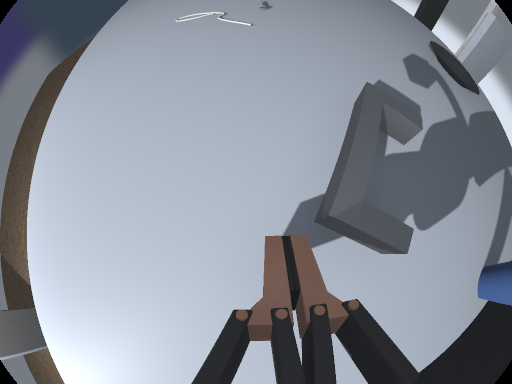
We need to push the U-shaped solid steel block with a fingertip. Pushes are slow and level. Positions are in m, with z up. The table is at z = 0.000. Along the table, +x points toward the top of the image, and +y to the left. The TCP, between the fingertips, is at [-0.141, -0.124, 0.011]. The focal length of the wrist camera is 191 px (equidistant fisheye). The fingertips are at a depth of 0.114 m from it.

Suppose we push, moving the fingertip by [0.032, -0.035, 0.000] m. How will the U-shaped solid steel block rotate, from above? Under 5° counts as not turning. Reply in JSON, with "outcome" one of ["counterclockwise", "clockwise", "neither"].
{"outcome": "neither"}

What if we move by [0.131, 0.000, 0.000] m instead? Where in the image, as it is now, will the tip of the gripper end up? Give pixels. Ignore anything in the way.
[276, 87]
